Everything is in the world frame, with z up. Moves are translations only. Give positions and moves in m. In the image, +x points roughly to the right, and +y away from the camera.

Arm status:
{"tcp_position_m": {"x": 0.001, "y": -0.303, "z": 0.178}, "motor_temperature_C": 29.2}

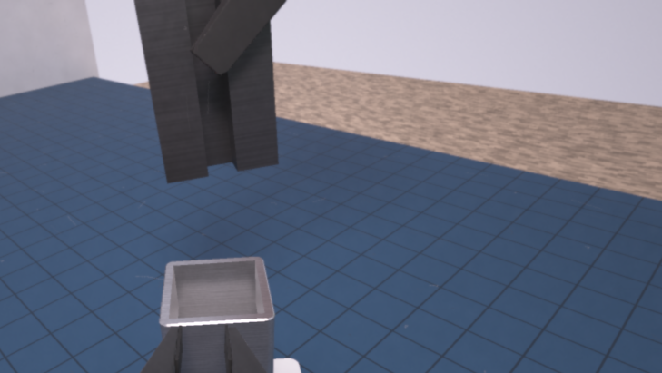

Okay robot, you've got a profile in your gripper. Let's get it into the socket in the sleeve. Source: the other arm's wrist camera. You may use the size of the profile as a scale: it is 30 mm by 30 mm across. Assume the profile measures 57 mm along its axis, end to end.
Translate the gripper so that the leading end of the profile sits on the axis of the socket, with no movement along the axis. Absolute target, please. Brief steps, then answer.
Now at {"x": 0.001, "y": -0.303, "z": 0.178}
Move by {"x": -0.003, "y": 0.000, "z": 0.000}
x: 0.001 - 0.003 = -0.002
y: -0.303 + 0.000 = -0.303
z: 0.178 + 0.000 = 0.178
Answer: {"x": -0.002, "y": -0.303, "z": 0.178}

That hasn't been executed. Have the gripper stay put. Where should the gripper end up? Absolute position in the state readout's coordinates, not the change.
{"x": 0.001, "y": -0.303, "z": 0.178}
